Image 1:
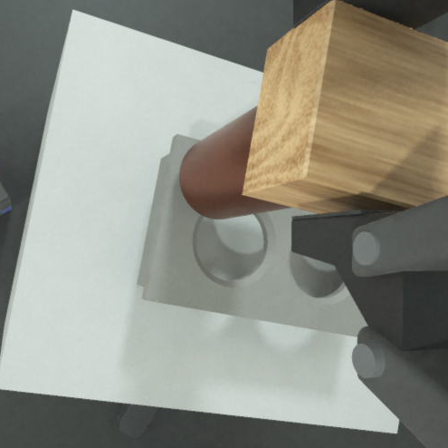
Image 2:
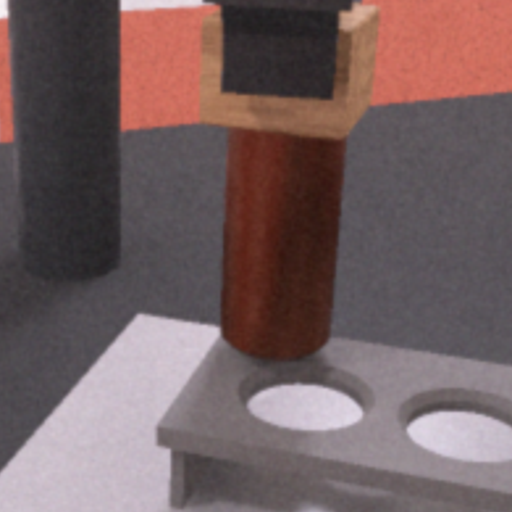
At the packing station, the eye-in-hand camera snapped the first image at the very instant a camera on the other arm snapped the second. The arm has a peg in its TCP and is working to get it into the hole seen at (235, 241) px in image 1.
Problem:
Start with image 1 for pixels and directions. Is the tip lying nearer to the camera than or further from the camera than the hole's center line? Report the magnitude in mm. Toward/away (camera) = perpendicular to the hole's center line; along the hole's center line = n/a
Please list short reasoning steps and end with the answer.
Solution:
Image 1: tip at [215, 179], hole at [235, 241]
Image 2: tip at [274, 340], hole at [306, 394]
Let g be the gap along the axis, d the offset away from image 1's camera, and s the offset downward in image 1
s ≈ -20.5 mm
In image 1 it looks -6.0 mm out along the axis: 0.44 g + 0.89 d + 0.13 s = -6.0
In image 2 it looks 11.8 mm out along the axis: 0.87 g + 0.08 d - 0.48 s = 11.8
Solving: g = 2.7 mm, d = -5.1 mm
Answer: nearer, 5.1 mm
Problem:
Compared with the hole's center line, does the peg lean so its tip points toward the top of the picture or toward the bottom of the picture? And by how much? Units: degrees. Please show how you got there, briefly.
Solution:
Tip at [215, 179]
50 mm back along its center line: [310, 143]
If it were straight, that would be at [310, 148]
The difference has a component of 5.2 px toward the top of the picture
At about 4.74 px/mm, that's 5.2 / 4.74 = 1.1 mm
Its rear end leans asin(1.1 / 50) = 1° that way, so its tip points toward the bottom of the picture
Answer: down, 1 degree
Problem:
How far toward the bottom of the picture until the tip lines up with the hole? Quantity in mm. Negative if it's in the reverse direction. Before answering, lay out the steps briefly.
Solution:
Tip at [215, 179], hole at [235, 241]
Gap along the axis ≈ 2.7 mm
Pushed straight in, it lands at [212, 180]
Its miss has a component of 64.0 px toward the top of the picture
Scale that way ≈ 3.12 px/mm
Offset = 64.0 / 3.12 = 20.5 mm
Answer: +20.5
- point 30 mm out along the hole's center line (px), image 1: [285, 241]
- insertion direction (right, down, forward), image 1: [-0.27, -0.01, 0.96]
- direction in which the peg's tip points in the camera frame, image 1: [-0.27, 0.01, 0.96]
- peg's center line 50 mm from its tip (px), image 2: [287, 126]
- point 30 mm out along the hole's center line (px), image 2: [315, 266]
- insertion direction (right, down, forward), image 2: [-0.03, 0.89, 0.46]
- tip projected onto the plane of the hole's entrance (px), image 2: [273, 350]
